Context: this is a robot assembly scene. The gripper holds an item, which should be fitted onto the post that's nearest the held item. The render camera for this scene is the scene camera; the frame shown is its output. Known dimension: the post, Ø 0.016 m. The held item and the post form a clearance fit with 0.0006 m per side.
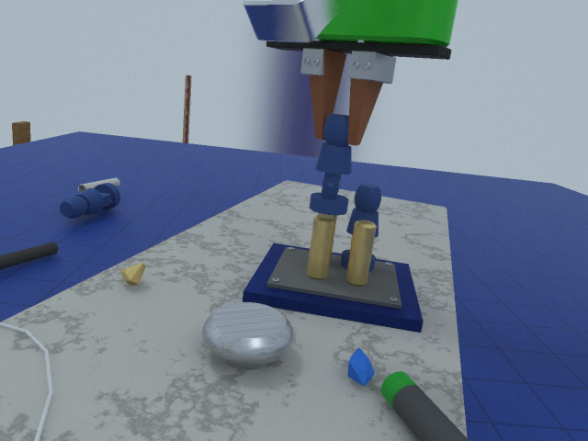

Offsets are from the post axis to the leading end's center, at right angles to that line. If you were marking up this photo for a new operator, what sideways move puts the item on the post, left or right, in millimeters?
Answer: Left, 1.6 mm

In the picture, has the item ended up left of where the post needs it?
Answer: No
